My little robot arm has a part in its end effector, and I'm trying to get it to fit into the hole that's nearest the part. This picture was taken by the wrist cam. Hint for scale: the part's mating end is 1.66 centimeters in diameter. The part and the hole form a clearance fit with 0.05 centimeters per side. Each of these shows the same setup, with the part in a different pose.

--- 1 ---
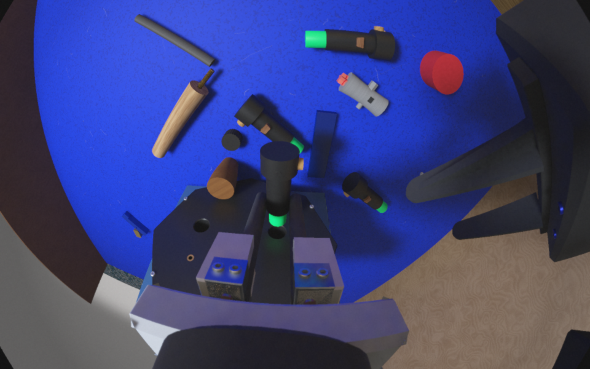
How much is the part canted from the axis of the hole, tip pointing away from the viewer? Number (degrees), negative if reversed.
0

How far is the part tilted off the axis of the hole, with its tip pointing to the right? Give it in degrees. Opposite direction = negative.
0

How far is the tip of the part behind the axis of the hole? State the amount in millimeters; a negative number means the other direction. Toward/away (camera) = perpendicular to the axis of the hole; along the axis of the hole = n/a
5.1
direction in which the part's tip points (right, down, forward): [-0.07, 0.77, 0.64]

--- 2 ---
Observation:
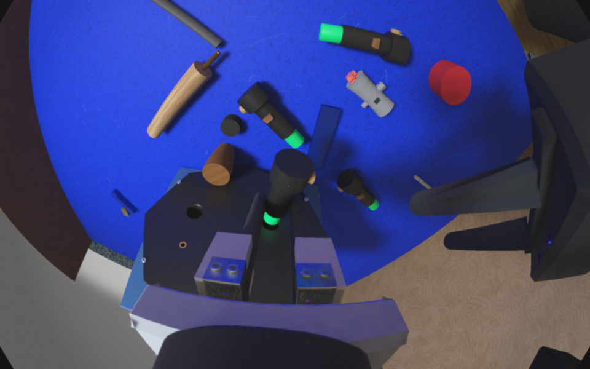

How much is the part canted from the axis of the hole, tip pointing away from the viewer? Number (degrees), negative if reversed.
5

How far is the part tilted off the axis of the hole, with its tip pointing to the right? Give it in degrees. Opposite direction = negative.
-7

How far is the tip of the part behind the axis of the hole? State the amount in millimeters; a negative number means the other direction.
2.1
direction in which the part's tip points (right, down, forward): [-0.29, 0.62, 0.73]

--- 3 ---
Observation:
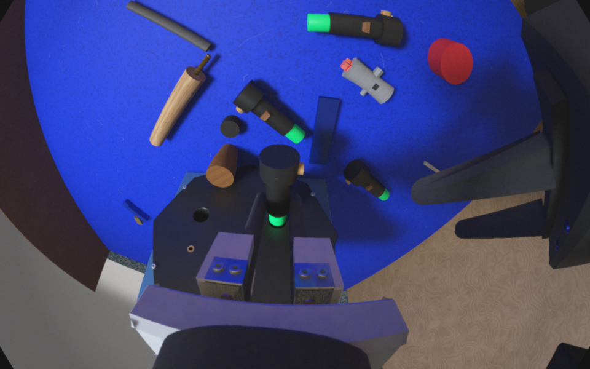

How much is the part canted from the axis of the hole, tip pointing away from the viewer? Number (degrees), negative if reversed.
0

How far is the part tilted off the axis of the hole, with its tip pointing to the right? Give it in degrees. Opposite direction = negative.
0

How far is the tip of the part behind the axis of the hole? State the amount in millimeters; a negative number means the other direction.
0.2
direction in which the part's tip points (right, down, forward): [-0.08, 0.70, 0.71]

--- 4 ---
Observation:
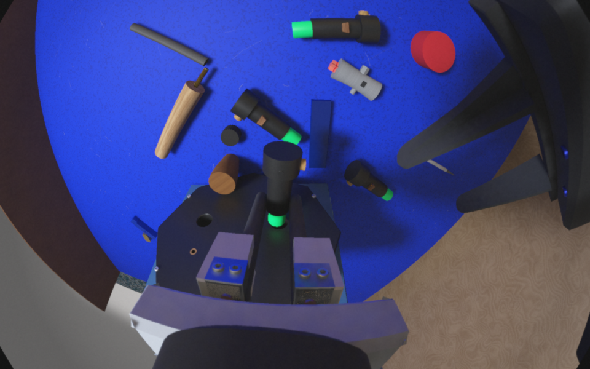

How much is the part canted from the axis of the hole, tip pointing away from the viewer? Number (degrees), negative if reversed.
1

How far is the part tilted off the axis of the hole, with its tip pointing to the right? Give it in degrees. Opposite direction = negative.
-7

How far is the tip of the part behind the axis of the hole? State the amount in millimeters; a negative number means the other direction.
-1.2
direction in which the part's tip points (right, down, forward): [-0.12, 0.77, 0.63]

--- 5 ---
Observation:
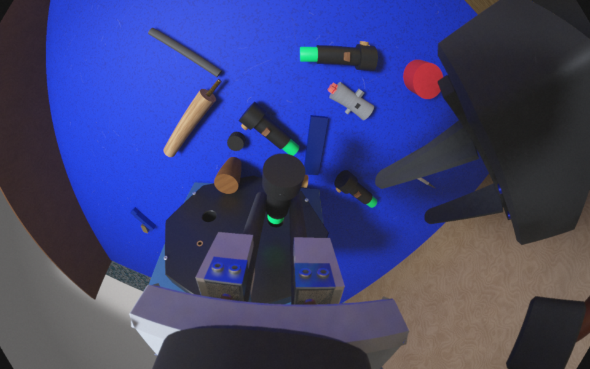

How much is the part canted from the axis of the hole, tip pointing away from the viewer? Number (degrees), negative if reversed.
17

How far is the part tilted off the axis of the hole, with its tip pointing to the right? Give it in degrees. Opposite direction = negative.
-4

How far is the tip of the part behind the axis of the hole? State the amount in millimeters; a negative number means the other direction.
-17.3
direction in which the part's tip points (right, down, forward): [-0.15, 0.54, 0.83]

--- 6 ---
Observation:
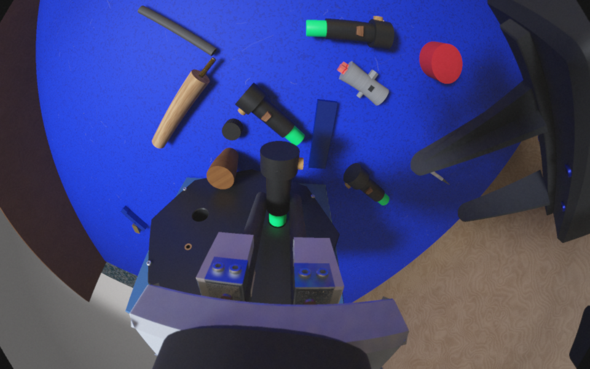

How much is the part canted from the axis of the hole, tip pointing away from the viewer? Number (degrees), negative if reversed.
0

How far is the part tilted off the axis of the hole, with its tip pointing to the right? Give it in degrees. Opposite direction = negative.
0

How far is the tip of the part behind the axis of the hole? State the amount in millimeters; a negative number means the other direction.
0.0
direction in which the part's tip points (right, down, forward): [-0.07, 0.77, 0.63]
